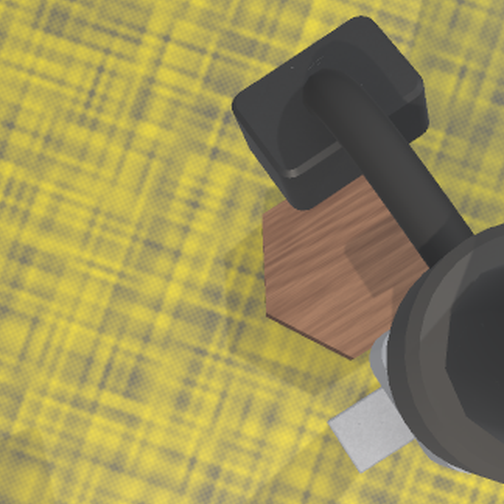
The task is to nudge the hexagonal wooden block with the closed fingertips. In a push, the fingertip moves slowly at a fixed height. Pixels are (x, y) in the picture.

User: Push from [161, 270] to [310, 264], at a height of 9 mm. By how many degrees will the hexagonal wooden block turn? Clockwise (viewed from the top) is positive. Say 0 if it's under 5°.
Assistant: 0
